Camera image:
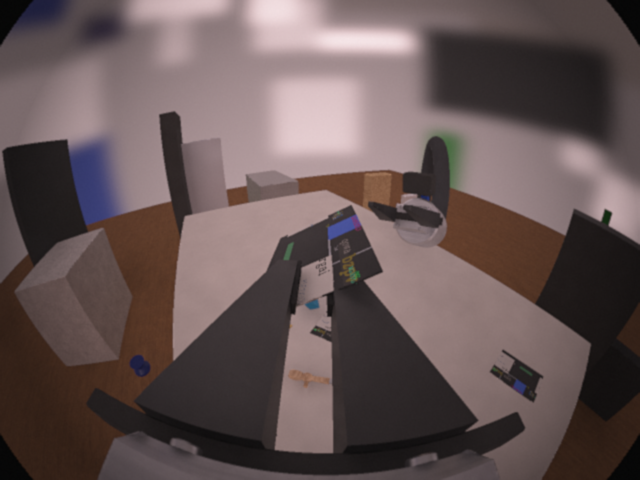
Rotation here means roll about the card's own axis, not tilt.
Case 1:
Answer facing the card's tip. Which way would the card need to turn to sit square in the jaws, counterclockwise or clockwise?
counterclockwise
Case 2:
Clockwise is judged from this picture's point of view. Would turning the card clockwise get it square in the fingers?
yes
